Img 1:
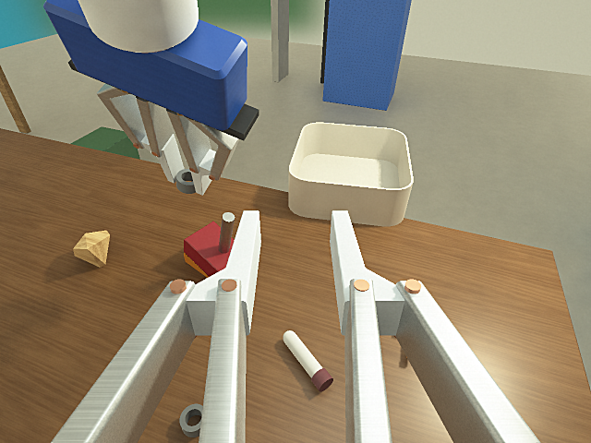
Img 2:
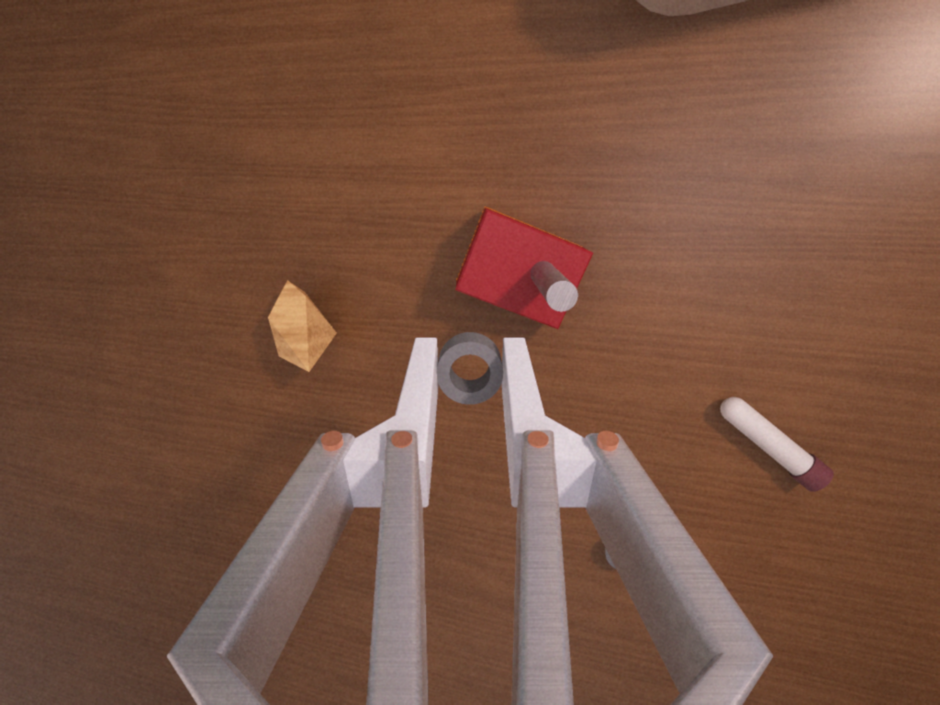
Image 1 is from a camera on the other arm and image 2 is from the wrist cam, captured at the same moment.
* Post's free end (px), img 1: (228, 217)
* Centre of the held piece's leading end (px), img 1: (188, 185)
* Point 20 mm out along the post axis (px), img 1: (230, 202)
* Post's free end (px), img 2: (562, 296)
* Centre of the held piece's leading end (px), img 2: (469, 362)
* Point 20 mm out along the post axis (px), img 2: (572, 309)
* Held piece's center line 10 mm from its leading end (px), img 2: (469, 373)
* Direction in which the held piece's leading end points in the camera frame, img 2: [0.00, -0.32, 0.95]
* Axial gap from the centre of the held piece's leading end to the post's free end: 33.8 mm
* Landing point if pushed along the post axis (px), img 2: (469, 331)
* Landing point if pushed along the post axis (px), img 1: (188, 212)
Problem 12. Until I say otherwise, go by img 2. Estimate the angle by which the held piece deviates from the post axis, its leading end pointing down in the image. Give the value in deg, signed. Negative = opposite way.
0
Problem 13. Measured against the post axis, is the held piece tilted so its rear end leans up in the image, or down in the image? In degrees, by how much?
0°
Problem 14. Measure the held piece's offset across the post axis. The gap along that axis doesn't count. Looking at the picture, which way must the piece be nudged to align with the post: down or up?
Up
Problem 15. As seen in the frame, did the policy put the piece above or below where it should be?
Below
